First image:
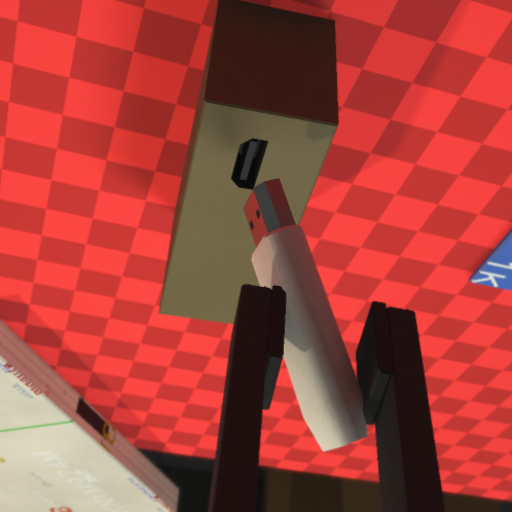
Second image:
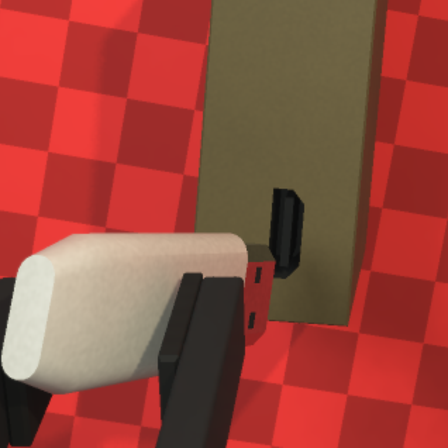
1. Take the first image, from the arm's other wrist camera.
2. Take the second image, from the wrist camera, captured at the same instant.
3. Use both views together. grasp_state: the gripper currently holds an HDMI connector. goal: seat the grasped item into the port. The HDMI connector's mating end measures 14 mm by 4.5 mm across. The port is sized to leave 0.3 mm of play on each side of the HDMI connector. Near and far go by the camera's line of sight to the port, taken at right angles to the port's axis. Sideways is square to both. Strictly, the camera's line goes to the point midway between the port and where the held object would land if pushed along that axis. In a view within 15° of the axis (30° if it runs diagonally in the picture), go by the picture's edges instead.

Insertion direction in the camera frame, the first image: [0.00, -0.71, 0.70]
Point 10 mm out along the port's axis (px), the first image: (244, 203)
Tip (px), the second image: (258, 294)
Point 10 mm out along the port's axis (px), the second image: (274, 259)
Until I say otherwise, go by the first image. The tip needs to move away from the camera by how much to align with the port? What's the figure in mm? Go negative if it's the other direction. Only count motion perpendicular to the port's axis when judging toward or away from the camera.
4
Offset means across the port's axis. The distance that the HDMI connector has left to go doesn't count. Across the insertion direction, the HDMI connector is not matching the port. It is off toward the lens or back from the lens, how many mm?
Toward the lens, 4 mm.
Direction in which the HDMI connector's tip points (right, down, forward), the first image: [-0.33, -0.88, 0.33]
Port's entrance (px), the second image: (285, 234)
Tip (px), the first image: (259, 194)
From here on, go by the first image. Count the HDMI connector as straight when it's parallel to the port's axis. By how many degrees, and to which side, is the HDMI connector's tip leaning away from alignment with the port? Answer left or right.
21.8 degrees, left
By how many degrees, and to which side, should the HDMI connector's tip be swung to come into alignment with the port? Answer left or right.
21.8 degrees, right
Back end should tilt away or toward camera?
toward
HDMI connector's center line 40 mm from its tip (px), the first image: (335, 416)
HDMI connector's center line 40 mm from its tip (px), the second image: (57, 313)
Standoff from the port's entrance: 11 mm
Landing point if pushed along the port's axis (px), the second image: (272, 262)
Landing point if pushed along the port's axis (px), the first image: (261, 149)
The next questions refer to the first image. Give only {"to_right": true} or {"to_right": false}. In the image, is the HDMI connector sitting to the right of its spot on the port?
{"to_right": true}
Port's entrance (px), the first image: (248, 164)
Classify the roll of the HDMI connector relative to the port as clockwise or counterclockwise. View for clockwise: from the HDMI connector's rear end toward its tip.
Counterclockwise
